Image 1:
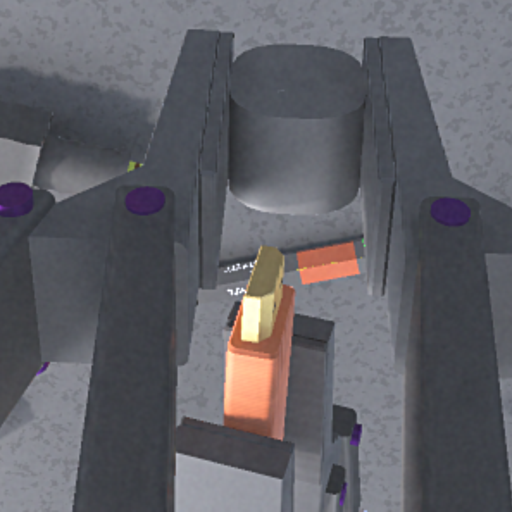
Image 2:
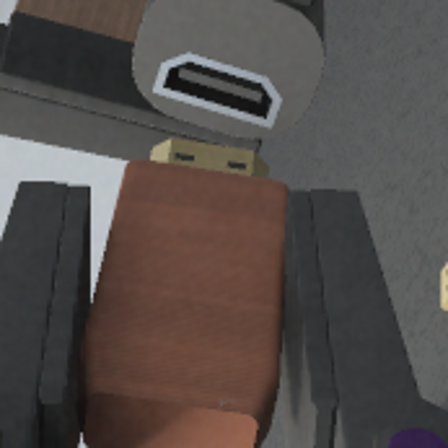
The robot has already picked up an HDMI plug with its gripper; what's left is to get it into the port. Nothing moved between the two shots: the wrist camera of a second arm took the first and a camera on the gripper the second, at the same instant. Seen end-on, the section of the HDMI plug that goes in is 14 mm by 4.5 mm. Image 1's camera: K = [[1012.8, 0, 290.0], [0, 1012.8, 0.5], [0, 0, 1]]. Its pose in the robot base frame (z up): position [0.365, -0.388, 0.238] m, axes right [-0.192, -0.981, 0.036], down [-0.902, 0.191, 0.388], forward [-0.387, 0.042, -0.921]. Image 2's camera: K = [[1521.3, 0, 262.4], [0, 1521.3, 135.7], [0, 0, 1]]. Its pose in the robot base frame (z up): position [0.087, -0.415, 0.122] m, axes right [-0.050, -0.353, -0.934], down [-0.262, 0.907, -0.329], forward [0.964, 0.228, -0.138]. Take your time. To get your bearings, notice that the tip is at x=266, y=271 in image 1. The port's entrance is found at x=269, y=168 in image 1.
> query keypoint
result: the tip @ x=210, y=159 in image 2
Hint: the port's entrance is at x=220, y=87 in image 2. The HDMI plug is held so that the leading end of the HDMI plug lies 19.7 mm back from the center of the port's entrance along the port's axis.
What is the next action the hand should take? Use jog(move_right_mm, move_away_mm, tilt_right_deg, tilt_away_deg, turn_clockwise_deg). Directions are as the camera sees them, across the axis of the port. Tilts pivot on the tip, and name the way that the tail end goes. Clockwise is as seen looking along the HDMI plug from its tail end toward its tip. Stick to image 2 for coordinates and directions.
jog(0.0, 0.0, 1, -2, 9)
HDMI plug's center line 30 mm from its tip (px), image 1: x=256, y=411
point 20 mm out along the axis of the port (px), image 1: x=266, y=272
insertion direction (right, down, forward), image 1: [0.04, -0.92, -0.39]
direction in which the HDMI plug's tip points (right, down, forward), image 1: [0.07, -0.92, -0.38]
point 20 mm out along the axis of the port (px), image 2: x=210, y=160
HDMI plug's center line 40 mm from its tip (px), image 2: x=179, y=368
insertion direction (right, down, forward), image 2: [0.03, -0.46, 0.89]
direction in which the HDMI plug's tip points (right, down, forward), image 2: [0.04, -0.49, 0.87]
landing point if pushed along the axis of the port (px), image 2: x=219, y=87
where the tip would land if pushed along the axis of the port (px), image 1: x=269, y=168

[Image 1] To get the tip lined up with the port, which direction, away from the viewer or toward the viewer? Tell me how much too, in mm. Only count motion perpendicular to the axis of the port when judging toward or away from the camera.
0 mm
